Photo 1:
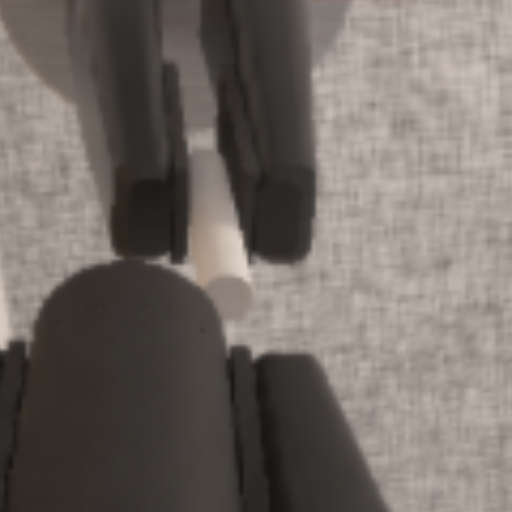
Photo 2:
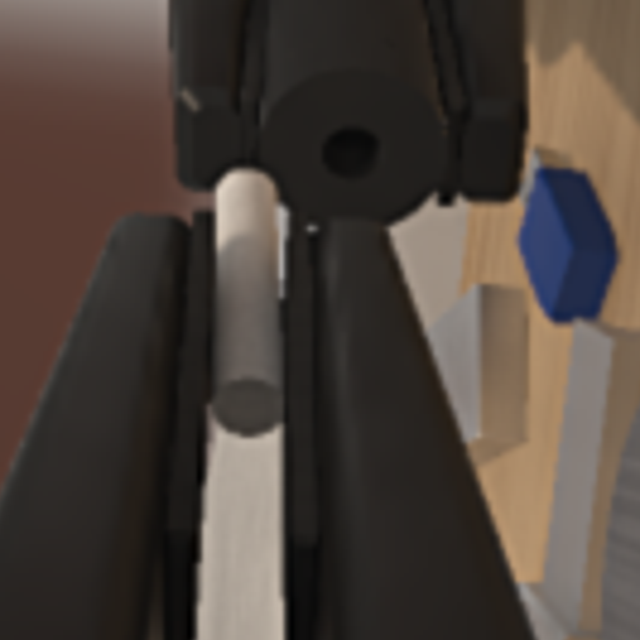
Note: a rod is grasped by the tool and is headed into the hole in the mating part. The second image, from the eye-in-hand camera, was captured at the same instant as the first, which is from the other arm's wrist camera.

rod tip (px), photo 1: [227, 298]
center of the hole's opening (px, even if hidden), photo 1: [128, 343]
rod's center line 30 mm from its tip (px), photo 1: [203, 171]
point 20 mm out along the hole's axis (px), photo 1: [131, 244]
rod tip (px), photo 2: [246, 195]
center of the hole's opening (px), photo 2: [352, 153]
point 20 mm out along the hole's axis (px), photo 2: [357, 266]
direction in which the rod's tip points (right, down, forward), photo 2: [0.02, -0.44, 0.90]
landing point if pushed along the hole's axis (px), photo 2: [250, 148]
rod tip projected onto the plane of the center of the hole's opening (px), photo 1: [232, 346]

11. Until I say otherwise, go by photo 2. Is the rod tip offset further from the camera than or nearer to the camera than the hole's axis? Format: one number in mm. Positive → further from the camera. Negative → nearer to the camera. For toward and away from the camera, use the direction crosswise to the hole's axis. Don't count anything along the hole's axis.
-0.3

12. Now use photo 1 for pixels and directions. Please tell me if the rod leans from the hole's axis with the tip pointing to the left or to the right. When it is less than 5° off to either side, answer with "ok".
ok

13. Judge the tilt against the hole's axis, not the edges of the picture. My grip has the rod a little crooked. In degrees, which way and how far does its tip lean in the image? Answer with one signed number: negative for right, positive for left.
-3°
